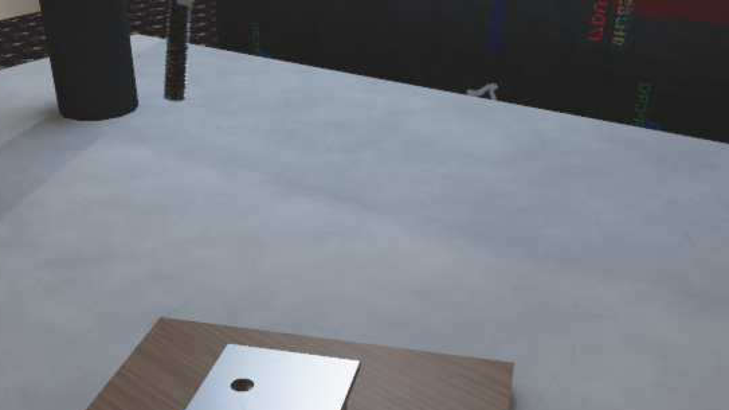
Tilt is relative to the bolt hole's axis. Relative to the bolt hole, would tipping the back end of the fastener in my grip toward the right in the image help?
No
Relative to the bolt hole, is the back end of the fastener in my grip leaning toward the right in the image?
Yes
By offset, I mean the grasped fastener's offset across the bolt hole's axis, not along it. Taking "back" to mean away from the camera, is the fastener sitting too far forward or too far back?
too far back
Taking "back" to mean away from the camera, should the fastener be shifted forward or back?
forward
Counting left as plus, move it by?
-12.3 mm
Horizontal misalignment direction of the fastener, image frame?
left
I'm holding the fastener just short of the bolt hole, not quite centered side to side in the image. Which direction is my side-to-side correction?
Rightward.
